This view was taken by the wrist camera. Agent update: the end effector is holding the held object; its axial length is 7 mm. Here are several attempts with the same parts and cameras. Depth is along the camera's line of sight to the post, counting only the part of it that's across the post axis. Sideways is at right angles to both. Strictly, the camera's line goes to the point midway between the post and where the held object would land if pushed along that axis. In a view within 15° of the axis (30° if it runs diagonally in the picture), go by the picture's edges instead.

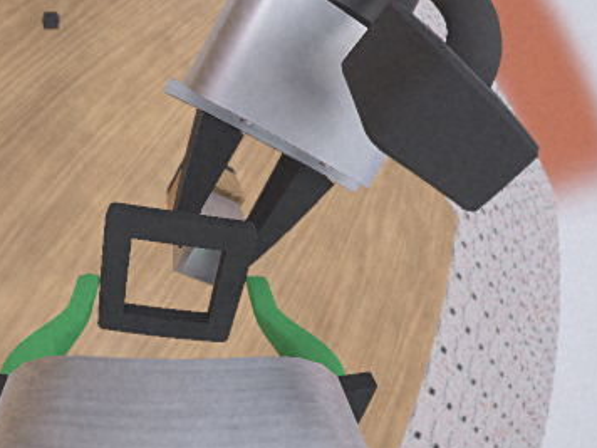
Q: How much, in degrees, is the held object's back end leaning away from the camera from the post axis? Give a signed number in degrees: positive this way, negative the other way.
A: -1.0
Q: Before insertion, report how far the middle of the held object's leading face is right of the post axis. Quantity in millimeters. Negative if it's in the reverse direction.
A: -16.2
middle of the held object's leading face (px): [172, 274]
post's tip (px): [214, 262]

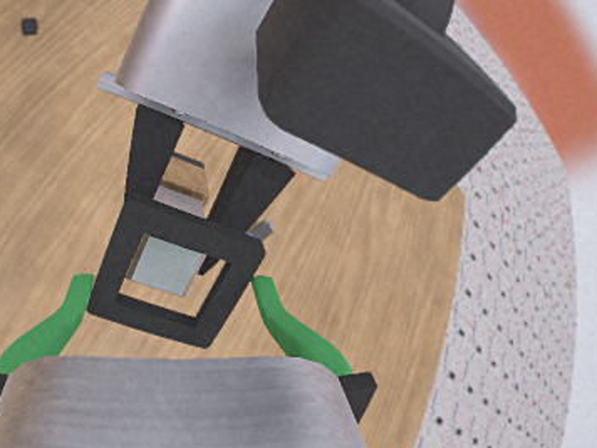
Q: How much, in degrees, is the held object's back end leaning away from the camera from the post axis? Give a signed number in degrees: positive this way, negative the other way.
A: 0.0
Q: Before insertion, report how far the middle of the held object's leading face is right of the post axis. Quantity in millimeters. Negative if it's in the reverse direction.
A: 2.1
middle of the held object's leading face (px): [171, 273]
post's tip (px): [166, 267]

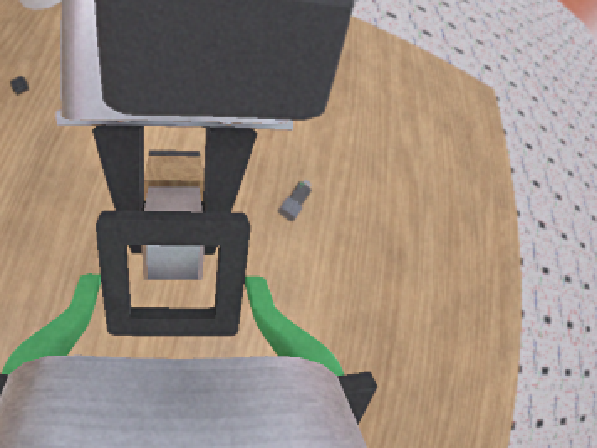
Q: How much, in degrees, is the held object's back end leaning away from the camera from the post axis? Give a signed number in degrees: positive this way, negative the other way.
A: 0.0
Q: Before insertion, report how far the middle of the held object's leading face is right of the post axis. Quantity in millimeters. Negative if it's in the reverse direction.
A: 0.0
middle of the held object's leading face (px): [172, 273]
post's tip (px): [172, 258]

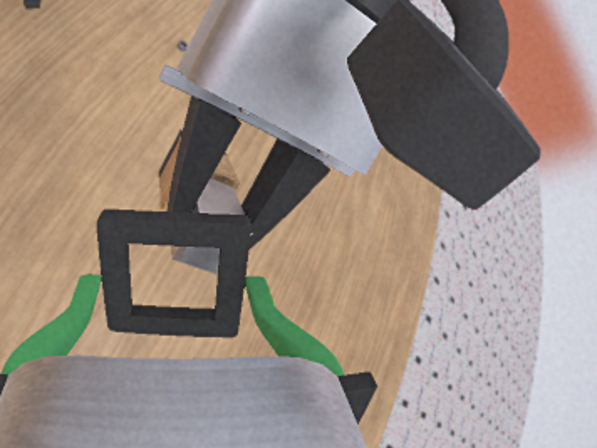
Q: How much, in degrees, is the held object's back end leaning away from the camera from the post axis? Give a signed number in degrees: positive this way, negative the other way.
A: -3.6
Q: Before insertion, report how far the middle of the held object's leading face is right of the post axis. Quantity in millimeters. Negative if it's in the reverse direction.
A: -16.1
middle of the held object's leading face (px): [173, 273]
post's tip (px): [212, 249]

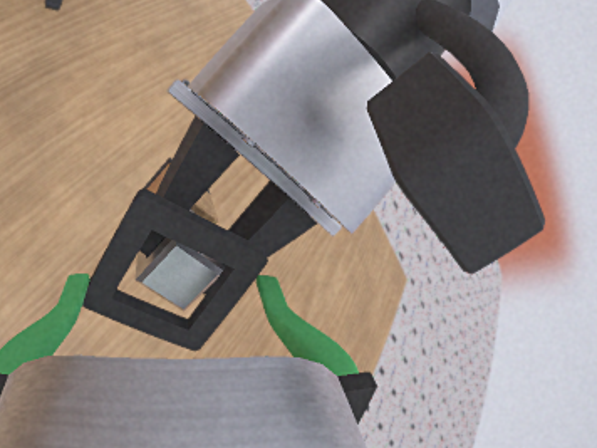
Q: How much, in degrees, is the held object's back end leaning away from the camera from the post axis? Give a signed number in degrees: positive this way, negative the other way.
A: 1.8
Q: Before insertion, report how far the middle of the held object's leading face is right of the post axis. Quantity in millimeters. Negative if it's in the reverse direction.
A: -3.1
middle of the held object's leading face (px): [171, 273]
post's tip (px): [180, 279]

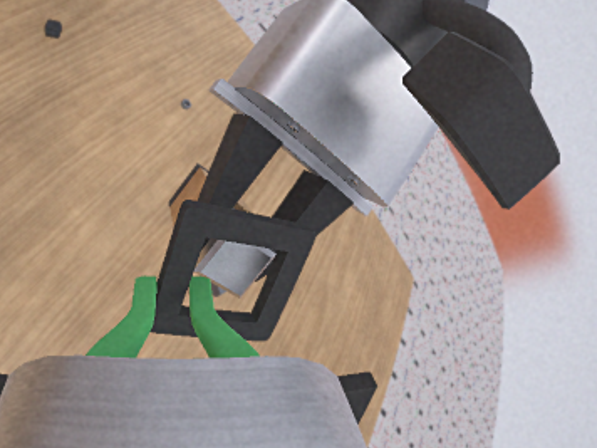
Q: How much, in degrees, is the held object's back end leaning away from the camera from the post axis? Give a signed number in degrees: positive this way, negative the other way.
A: 6.4
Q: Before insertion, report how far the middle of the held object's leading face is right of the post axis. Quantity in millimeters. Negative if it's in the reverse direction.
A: -4.5
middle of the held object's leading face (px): [227, 274]
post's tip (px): [236, 265]

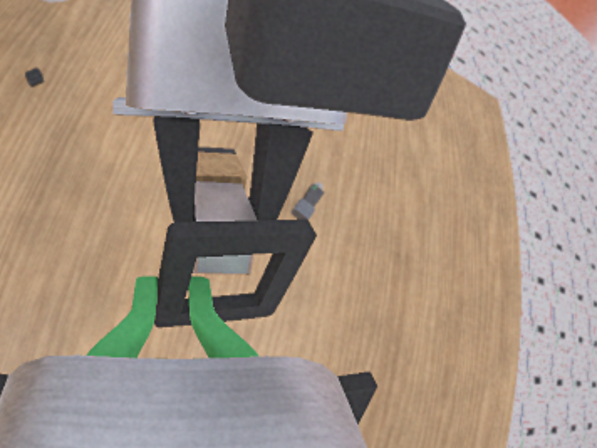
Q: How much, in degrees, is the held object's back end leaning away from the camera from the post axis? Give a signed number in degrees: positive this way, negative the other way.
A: 19.3
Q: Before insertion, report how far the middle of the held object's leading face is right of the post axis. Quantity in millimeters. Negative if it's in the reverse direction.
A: -0.8
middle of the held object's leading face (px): [226, 270]
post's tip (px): [225, 251]

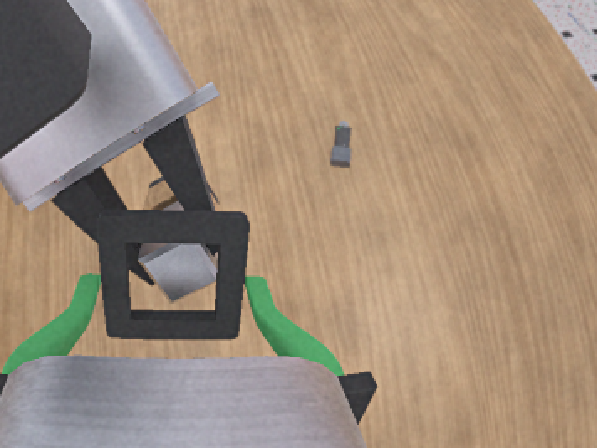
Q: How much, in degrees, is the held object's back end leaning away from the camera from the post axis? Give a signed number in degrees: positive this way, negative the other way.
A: -1.1
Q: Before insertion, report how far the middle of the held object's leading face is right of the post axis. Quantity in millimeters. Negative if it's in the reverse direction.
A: -2.8
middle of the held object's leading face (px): [172, 274]
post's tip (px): [180, 272]
